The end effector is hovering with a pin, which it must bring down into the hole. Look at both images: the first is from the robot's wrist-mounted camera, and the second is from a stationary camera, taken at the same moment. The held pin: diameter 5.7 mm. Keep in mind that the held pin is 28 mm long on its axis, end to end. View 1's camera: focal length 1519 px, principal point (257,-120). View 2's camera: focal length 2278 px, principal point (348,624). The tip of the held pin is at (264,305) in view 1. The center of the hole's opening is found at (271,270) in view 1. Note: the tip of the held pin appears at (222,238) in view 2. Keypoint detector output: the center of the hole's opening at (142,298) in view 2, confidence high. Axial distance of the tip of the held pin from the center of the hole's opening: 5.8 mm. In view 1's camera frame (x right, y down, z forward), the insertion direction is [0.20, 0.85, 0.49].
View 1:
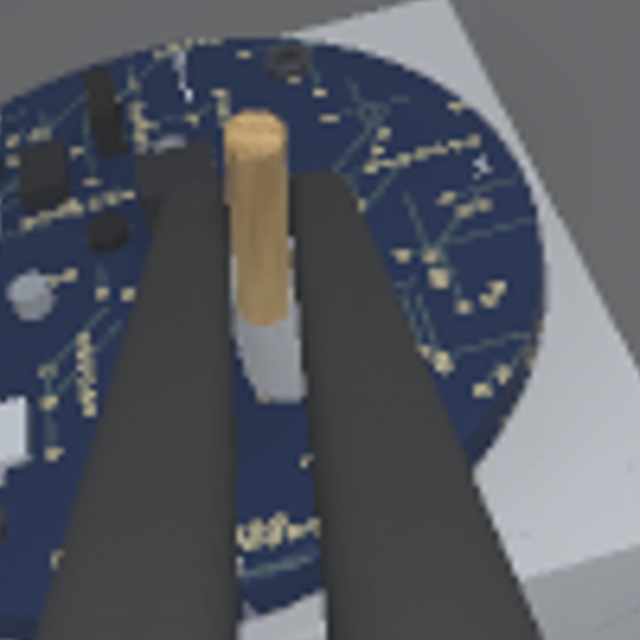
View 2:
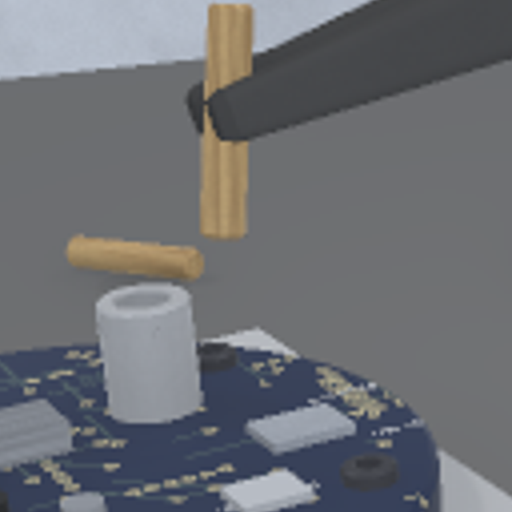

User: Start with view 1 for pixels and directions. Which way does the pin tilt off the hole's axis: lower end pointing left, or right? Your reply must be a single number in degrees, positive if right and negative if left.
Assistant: -7.0
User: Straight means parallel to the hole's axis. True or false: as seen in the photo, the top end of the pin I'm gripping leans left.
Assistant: False
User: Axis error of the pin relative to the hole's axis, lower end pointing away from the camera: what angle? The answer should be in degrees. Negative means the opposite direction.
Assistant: 12.5
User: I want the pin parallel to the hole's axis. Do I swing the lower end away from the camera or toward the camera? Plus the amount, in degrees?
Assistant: 12.5 degrees toward
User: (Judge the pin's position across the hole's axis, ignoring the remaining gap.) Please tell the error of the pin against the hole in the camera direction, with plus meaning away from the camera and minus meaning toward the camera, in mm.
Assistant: -10.9 mm
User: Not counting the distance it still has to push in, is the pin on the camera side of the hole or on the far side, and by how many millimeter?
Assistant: On the camera side, 10.9 mm.
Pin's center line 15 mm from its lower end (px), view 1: (259,216)
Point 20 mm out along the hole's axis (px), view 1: (234,132)
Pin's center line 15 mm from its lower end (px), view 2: (227,114)
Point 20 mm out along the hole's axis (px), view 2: (121,139)
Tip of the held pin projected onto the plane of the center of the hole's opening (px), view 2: (227,282)
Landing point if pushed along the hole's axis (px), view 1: (274,344)
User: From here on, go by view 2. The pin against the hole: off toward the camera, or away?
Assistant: away
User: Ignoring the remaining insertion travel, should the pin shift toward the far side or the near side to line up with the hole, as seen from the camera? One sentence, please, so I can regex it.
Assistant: It should shift toward the near side.
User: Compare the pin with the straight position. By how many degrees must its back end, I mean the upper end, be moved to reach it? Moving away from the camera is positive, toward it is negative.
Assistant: -11.2°
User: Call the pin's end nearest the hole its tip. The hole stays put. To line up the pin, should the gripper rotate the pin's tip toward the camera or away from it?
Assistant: Rotate the tip 11.2° away from the camera.
